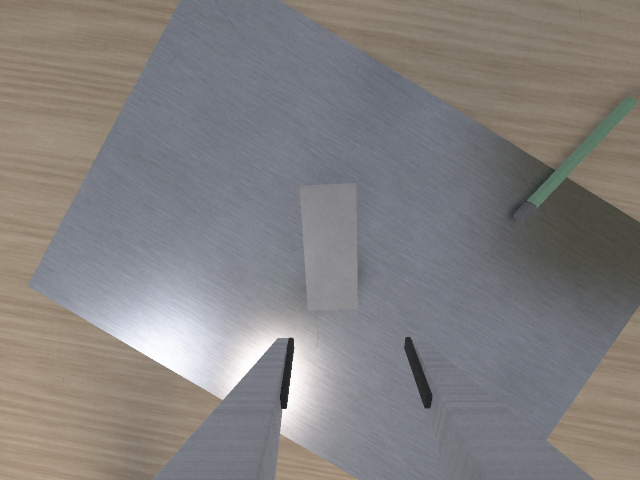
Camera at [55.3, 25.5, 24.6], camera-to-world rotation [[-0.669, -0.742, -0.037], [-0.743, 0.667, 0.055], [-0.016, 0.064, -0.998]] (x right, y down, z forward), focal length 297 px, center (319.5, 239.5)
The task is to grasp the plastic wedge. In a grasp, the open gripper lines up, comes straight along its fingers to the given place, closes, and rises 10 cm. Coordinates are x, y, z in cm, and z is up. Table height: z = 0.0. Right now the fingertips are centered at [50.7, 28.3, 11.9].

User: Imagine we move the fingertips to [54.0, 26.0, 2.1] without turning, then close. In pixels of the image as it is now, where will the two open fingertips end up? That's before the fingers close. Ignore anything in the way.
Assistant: [300, 238] and [363, 237]

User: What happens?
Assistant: The fingers miss it, and close on air.

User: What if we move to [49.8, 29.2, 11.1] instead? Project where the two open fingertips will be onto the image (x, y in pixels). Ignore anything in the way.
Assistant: [294, 362] and [398, 361]

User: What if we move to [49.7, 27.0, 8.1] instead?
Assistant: [329, 313] and [415, 313]

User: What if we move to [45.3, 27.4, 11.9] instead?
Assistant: [391, 418] and [501, 418]

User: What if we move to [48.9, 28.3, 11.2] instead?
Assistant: [321, 365] and [426, 364]
